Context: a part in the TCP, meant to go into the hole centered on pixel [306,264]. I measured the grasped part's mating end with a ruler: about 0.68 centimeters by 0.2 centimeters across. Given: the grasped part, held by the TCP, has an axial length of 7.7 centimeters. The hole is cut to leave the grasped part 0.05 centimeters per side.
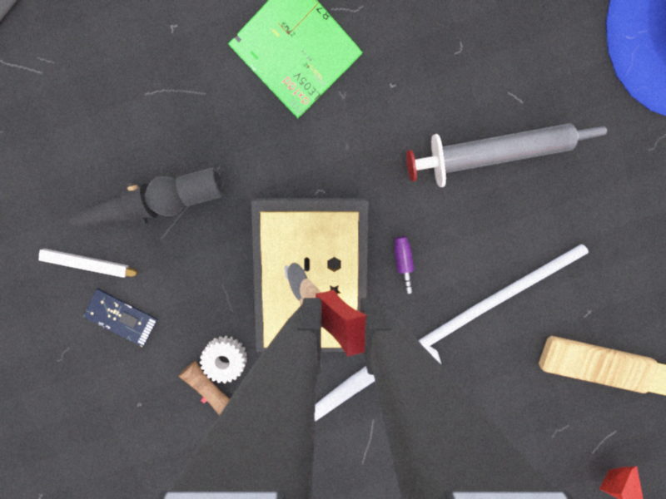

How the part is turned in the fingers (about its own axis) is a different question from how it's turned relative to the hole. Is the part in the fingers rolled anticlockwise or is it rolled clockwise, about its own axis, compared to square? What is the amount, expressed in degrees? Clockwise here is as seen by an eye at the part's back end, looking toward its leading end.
4° anticlockwise
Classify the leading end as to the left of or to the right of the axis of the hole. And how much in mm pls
8.4 mm left
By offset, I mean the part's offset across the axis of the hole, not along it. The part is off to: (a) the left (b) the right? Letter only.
a
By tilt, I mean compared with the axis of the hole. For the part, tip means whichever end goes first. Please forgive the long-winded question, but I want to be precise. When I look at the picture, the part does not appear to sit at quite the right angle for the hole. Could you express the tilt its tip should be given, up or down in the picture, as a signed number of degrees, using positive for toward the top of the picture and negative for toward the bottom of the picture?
-2°
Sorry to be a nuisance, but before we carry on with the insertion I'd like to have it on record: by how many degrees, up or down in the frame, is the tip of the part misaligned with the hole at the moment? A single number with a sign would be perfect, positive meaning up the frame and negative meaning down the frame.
+2°
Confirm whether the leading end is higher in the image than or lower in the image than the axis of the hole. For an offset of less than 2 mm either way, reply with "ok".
higher
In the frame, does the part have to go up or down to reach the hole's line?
It has to go down in the frame.
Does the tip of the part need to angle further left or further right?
Further right
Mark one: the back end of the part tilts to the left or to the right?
right
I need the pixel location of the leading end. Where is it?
(286, 271)
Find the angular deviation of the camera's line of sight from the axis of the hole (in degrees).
13
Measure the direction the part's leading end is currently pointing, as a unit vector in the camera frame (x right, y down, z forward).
[-0.37, -0.21, 0.91]
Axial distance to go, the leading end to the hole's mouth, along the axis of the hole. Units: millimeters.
Can't tell exactly when looking along the axis: roughly 10 to 34 mm. A look from the side would settle it.
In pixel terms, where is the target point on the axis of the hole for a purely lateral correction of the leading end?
(304, 276)
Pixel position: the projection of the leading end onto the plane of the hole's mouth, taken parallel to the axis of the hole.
(291, 259)
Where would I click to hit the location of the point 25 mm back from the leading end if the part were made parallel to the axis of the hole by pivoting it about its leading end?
(281, 285)
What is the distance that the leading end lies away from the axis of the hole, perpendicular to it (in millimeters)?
8.8
